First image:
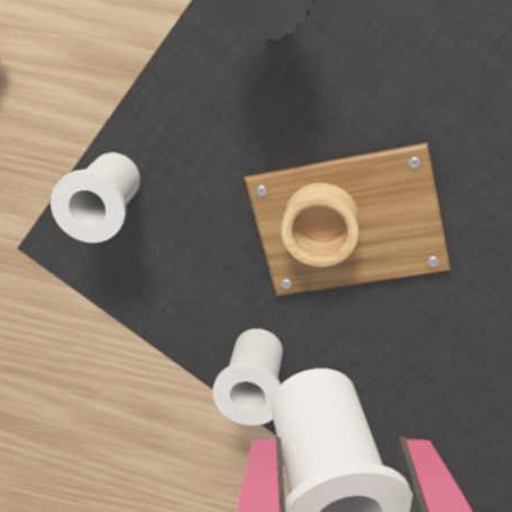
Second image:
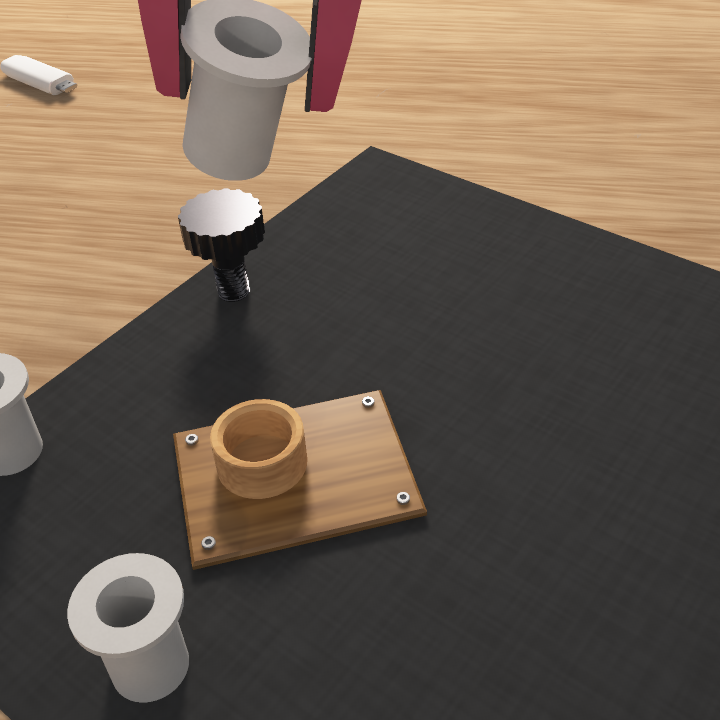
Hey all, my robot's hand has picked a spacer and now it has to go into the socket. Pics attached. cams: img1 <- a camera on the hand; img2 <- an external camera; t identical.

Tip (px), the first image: (313, 400)
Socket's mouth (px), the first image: (319, 233)
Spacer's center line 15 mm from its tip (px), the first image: (329, 454)
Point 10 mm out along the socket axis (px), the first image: (317, 245)
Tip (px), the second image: (226, 150)
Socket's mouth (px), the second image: (256, 432)
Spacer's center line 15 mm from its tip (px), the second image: (237, 96)
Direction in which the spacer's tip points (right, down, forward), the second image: [-0.25, 0.60, 0.76]
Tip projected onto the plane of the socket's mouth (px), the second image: (270, 426)
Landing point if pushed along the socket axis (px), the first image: (330, 229)
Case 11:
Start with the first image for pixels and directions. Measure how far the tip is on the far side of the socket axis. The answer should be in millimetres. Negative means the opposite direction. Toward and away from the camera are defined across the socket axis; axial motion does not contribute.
-2
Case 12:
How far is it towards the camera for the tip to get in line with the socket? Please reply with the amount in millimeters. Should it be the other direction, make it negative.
-2
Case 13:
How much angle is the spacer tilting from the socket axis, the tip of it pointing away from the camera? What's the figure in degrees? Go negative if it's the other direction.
-7.3
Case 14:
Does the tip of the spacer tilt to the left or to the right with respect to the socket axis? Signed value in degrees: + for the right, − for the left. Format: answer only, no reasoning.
-17.7
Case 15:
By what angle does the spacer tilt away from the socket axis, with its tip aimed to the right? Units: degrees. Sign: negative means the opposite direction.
-17.7
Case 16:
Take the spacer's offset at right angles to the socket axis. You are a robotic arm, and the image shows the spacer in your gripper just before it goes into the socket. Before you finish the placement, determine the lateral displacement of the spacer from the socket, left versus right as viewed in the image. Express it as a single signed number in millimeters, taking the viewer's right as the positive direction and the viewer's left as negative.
+4 mm
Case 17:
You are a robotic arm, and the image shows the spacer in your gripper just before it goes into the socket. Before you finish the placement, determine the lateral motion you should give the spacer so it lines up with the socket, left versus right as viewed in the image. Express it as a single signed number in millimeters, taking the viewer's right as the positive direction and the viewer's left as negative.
-4 mm
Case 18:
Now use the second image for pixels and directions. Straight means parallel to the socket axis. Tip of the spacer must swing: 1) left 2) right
2
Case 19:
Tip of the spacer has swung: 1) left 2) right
1
